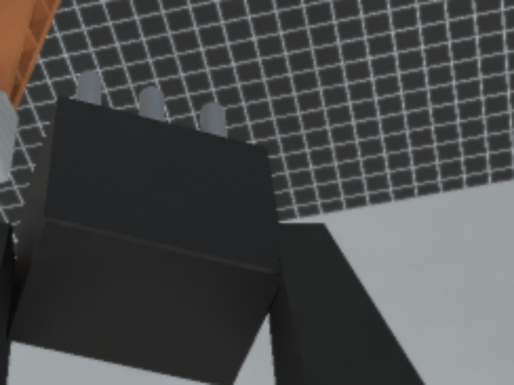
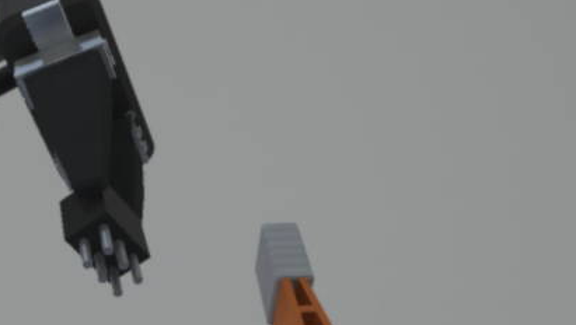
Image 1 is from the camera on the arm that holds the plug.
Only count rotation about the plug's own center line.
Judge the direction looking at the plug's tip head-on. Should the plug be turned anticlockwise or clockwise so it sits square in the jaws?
Clockwise
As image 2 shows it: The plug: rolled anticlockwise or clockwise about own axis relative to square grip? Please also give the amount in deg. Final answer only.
16.8 degrees anticlockwise
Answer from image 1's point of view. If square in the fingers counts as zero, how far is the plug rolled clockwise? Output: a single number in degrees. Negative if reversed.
16.8
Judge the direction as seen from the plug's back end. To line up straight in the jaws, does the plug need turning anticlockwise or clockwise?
Anticlockwise
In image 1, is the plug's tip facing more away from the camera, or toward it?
Away
